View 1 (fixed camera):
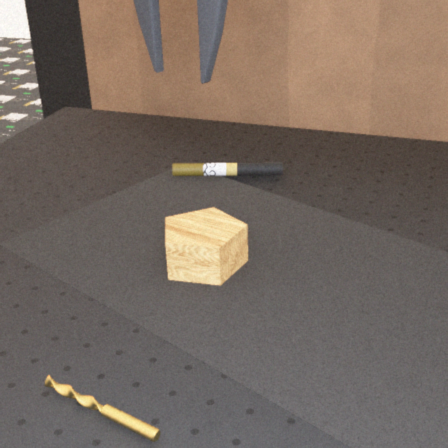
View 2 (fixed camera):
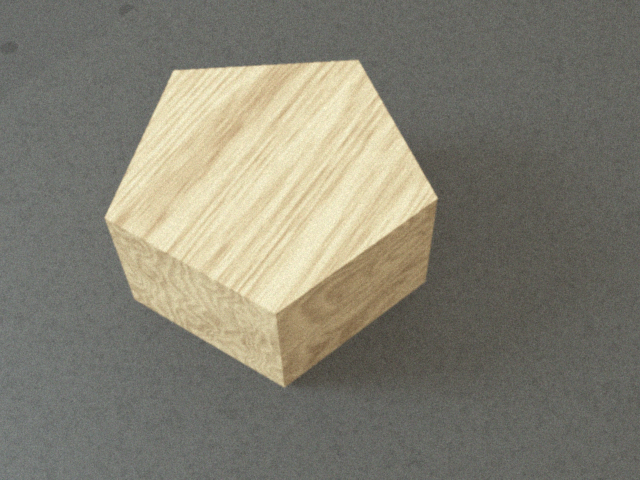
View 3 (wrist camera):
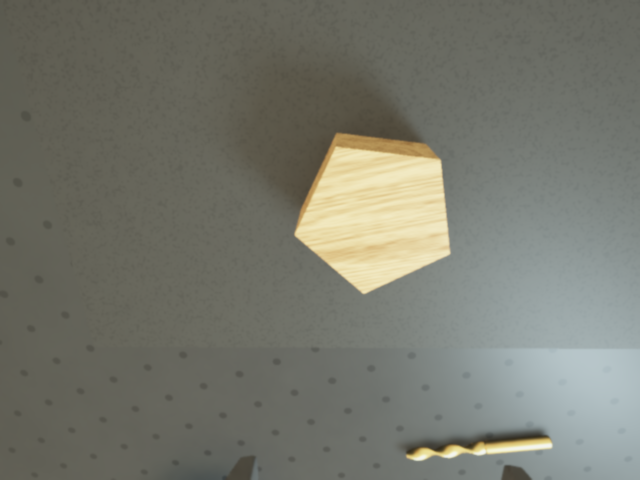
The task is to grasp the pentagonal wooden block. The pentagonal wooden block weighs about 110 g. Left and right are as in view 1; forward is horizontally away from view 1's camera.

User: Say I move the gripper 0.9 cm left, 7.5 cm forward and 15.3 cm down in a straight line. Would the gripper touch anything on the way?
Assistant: No
